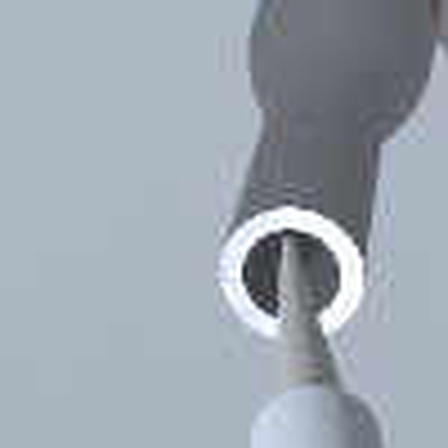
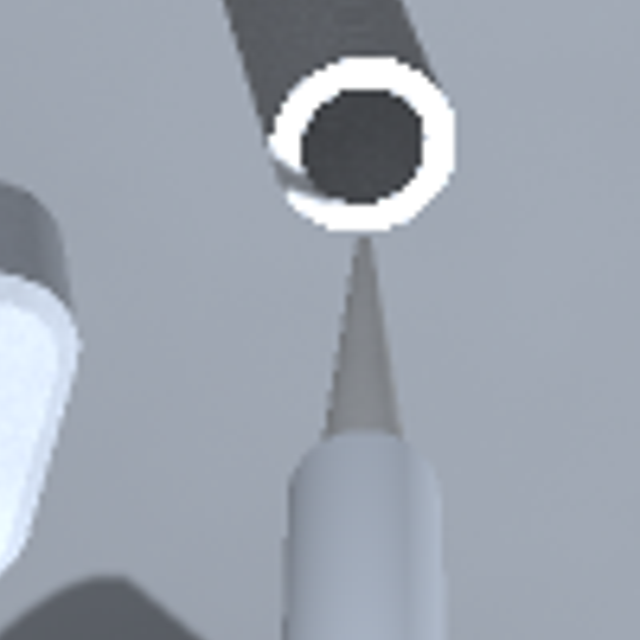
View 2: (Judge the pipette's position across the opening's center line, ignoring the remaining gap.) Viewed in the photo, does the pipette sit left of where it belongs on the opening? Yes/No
Yes

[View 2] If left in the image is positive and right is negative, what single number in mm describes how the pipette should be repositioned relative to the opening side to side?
-2.3 mm

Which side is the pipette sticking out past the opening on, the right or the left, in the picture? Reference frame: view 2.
left

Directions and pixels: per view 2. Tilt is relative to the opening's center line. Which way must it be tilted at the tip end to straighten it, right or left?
left

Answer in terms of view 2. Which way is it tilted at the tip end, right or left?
right

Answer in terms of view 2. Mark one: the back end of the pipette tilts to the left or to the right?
left

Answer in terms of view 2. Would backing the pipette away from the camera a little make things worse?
Yes

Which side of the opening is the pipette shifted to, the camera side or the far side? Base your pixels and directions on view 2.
The far side, 4.8 mm.
